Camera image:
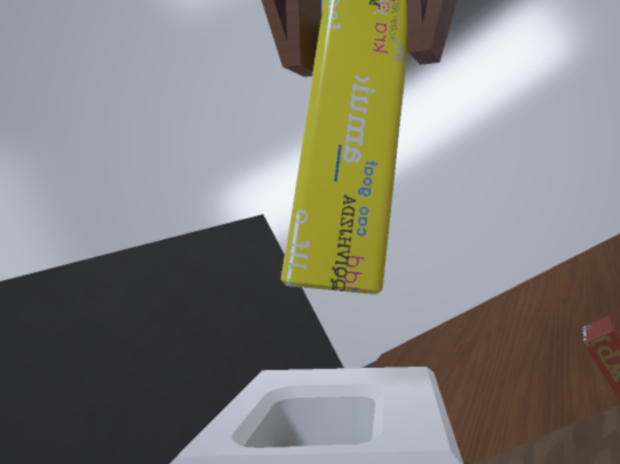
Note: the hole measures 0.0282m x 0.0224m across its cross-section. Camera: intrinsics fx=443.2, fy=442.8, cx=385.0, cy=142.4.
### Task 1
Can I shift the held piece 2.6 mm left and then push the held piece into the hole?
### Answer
No. Swing the held piece's rear end 8 degrees left, pivoting on its tip. Roll it 10 degrees clockwise, as seen from its rear end. Then make that move, and slide it straight in.
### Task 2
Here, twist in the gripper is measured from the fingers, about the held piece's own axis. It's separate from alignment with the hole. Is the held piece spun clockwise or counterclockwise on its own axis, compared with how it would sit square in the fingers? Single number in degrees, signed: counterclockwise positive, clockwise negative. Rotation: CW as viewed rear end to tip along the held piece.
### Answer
26
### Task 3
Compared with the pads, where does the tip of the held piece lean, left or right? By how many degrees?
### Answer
Left, 5 degrees
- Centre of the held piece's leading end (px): [330, 283]
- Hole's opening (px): [317, 410]
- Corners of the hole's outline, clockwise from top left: [278, 388], [375, 386], [370, 439], [236, 443]
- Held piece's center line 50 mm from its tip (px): [359, 63]
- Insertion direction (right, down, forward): [0.03, 0.98, -0.22]
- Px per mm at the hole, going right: 5.1
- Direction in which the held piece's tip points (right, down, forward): [-0.11, 0.97, -0.22]
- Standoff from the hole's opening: 24.0 mm
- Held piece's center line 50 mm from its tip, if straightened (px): [330, 61]
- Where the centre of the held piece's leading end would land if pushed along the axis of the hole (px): [330, 409]
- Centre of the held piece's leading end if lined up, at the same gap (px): [318, 284]
